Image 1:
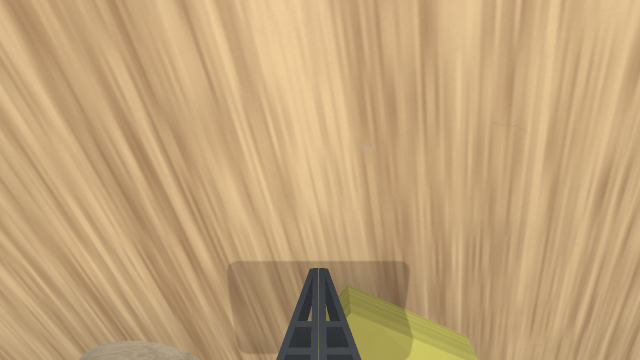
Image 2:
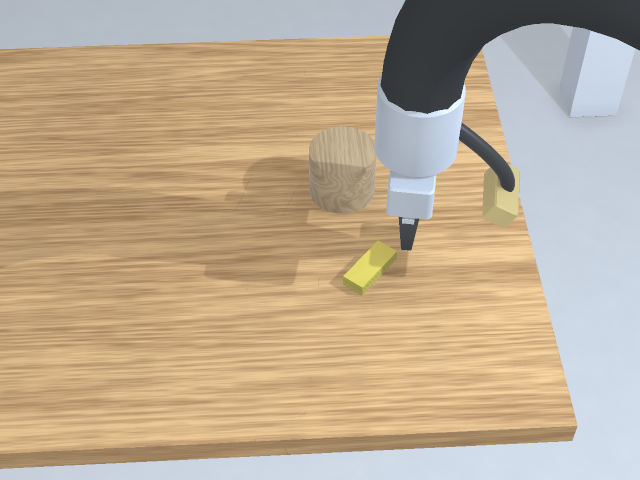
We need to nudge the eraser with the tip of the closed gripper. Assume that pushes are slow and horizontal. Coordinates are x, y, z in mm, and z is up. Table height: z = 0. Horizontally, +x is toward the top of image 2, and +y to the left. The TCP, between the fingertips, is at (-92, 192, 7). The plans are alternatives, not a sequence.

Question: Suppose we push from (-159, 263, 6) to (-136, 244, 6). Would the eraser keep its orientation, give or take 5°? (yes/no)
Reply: yes

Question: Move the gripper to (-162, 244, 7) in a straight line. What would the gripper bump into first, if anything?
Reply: The eraser

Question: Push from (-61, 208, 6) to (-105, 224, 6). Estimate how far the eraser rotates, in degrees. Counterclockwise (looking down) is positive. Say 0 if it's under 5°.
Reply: 0

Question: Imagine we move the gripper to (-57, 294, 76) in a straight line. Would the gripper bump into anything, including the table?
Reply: No.

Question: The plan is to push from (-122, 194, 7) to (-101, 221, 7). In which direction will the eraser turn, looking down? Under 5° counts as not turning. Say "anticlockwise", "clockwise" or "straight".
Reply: anticlockwise

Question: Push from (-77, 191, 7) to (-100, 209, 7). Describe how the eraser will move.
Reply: It slides along with almost no turn.

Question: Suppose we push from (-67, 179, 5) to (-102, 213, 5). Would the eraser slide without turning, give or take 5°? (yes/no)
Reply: yes

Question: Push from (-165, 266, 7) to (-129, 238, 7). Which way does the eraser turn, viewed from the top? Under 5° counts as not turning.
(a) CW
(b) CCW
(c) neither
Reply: c

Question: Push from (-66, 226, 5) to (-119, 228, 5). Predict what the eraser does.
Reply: It slides, and turns clockwise by about 30° (seen from above).

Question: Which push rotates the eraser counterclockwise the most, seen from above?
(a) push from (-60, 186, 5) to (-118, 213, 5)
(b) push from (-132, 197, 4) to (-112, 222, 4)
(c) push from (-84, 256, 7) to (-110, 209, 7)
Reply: (b)

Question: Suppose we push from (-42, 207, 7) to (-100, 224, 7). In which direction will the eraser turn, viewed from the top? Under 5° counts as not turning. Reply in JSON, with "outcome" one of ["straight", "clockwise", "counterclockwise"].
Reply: {"outcome": "straight"}

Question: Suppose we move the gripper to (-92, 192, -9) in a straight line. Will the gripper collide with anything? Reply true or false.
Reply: true
